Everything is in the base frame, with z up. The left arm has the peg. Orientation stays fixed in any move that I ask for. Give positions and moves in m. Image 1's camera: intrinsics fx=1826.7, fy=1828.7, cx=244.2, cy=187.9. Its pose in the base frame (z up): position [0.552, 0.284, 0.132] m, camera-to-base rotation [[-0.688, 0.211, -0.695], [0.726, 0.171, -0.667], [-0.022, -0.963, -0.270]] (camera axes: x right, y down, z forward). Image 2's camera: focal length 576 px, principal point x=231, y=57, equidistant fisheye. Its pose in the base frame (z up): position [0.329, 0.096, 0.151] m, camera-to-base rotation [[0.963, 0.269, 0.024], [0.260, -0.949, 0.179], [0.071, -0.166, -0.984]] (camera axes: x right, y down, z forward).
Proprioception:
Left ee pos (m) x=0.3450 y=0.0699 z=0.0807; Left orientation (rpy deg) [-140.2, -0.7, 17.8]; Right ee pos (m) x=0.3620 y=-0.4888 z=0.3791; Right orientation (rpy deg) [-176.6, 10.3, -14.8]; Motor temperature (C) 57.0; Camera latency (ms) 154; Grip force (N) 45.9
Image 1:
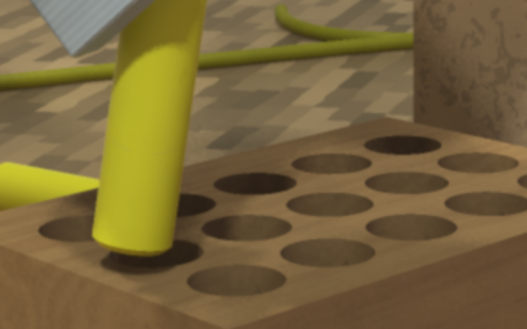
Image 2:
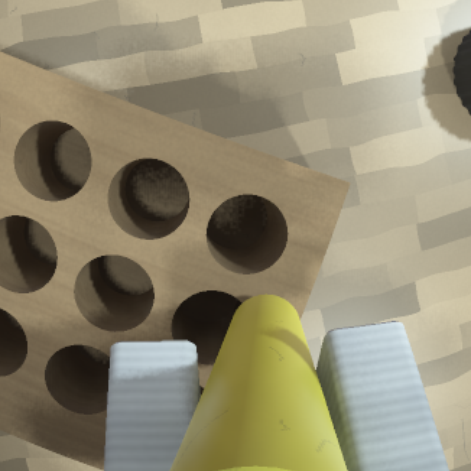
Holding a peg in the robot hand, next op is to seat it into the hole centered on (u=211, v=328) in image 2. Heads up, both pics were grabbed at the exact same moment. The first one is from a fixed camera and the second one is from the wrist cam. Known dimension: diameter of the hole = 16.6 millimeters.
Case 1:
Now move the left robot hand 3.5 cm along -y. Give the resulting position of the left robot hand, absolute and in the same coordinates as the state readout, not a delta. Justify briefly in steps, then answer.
Now at x=0.3450 y=0.0699 z=0.0807
Move by x=0.0000 y=-0.0350 z=0.0000
x: 0.3450 + 0.0000 = 0.3450
y: 0.0699 - 0.0350 = 0.0349
z: 0.0807 + 0.0000 = 0.0807
So: x=0.3450 y=0.0349 z=0.0807
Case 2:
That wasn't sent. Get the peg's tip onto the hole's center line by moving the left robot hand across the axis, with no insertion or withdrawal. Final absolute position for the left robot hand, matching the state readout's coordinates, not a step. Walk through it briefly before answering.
Now at x=0.3450 y=0.0699 z=0.0807
Move by x=-0.0097 y=-0.0042 z=0.0000
x: 0.3450 - 0.0097 = 0.3353
y: 0.0699 - 0.0042 = 0.0657
z: 0.0807 + 0.0000 = 0.0807
So: x=0.3353 y=0.0657 z=0.0807
